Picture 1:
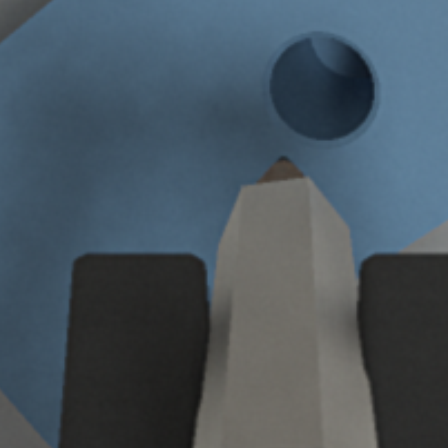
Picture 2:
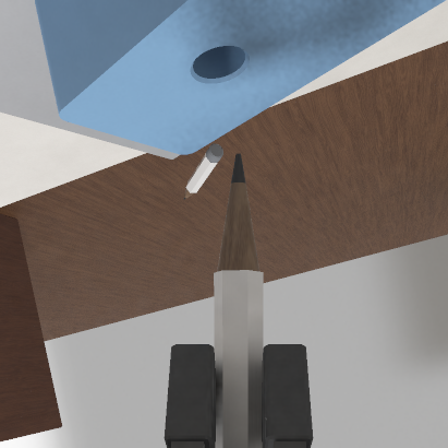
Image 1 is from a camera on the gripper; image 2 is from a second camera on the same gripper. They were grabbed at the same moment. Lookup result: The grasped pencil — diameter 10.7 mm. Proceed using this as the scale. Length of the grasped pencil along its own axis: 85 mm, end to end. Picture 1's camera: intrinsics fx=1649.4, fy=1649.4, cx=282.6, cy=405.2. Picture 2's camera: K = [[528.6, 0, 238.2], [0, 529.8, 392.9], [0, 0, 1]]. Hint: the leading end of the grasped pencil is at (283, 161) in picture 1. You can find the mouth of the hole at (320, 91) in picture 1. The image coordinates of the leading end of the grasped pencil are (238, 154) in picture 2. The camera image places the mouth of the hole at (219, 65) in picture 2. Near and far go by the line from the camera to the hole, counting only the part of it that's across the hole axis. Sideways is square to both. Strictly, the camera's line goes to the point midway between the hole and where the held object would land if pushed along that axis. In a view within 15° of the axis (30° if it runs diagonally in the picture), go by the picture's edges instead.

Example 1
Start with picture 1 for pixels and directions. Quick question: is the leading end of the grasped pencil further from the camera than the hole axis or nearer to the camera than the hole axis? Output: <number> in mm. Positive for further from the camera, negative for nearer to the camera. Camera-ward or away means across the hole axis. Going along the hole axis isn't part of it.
0.8

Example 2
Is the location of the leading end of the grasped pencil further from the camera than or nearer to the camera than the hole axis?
Further

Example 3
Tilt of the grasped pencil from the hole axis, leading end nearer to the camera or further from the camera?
Further

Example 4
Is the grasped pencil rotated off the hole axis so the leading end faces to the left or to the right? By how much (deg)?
7 deg left

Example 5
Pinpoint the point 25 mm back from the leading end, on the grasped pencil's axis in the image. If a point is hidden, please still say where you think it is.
(283, 239)

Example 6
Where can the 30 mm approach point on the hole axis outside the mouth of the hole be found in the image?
(258, 194)

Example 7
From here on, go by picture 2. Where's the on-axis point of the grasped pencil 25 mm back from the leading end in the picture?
(238, 276)

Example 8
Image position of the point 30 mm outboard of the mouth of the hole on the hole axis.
(249, 207)

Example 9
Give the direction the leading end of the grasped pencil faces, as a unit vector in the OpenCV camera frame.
[0.00, -0.99, -0.12]

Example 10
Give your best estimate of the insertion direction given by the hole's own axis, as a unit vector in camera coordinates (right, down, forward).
[-0.20, -0.98, -0.02]

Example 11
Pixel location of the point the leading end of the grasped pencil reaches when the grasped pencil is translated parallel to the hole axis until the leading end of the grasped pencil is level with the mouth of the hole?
(219, 63)

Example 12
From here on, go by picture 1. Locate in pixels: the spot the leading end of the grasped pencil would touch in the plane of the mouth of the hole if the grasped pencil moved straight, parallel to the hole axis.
(320, 99)

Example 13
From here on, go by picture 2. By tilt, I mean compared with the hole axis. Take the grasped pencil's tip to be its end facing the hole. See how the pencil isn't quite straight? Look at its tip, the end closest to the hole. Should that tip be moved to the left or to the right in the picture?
Left
